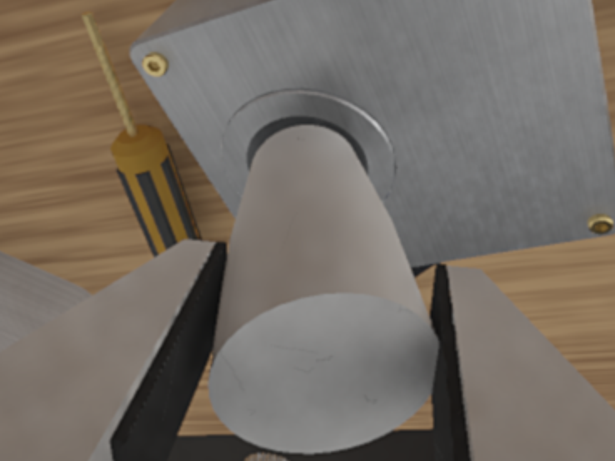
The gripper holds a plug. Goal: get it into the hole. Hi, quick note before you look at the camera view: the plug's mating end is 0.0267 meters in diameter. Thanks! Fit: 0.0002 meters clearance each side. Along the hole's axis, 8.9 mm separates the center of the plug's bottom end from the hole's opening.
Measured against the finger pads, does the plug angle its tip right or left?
Left

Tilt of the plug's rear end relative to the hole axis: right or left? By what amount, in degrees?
Right, 12°

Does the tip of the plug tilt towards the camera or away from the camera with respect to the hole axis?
Away

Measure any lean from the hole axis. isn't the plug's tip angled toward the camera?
no

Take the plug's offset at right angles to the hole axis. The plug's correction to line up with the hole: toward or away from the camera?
Away

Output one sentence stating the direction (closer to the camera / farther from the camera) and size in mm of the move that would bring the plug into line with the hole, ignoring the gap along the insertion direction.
Move it 6.6 mm farther from the camera.

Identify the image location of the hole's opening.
[306, 166]

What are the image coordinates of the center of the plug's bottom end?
[304, 171]

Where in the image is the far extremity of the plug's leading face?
[295, 214]

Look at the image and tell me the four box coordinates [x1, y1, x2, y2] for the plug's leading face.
[251, 125, 357, 214]

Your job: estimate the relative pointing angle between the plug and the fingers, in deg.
14°

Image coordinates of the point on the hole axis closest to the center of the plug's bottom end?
[299, 194]

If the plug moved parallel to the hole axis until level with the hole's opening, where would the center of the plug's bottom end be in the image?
[312, 143]
